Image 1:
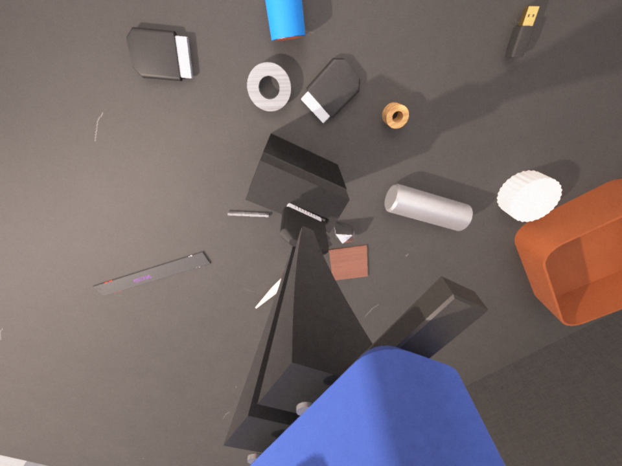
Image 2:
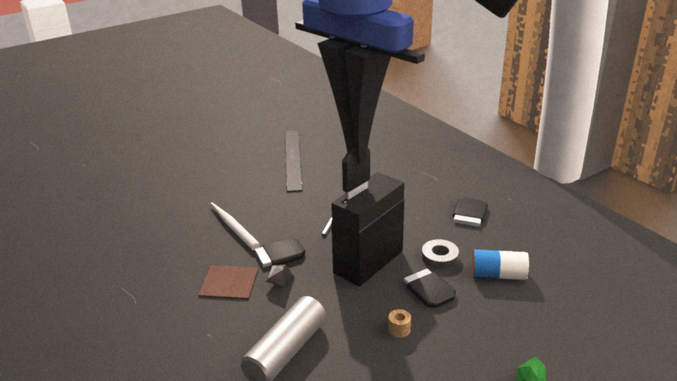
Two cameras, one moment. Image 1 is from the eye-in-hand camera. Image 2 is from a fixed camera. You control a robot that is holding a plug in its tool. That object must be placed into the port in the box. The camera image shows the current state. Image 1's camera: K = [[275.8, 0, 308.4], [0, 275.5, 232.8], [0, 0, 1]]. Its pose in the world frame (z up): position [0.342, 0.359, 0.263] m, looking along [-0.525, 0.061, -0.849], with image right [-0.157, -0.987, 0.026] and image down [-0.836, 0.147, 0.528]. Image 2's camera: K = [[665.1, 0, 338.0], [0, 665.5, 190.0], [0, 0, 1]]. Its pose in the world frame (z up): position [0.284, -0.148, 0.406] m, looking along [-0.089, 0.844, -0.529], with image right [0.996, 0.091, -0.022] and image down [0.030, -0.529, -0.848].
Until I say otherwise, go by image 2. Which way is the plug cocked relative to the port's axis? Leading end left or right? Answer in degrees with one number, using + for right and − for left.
0
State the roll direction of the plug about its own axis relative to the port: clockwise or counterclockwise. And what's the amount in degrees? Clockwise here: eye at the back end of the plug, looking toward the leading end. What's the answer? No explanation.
3° clockwise
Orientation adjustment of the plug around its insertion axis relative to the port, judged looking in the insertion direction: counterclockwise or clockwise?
counterclockwise
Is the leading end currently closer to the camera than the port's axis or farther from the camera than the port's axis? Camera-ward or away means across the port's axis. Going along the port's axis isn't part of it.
Farther
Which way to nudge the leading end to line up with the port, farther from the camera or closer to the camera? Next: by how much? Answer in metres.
0.005 m closer
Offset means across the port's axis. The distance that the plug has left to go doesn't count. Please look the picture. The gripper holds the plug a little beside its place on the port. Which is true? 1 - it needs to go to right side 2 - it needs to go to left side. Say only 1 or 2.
2
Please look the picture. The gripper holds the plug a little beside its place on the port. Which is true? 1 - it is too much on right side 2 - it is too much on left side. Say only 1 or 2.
1
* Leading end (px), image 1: (304, 212)
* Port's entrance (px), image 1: (312, 215)
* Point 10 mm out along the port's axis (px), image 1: (312, 222)
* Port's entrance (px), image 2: (352, 196)
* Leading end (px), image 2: (356, 192)
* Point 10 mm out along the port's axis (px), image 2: (351, 187)
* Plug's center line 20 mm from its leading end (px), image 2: (356, 174)
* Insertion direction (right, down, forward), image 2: [0.02, 0.85, 0.53]
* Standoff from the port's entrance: 0.001 m
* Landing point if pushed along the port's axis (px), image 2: (356, 193)
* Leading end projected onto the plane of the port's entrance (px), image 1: (304, 212)
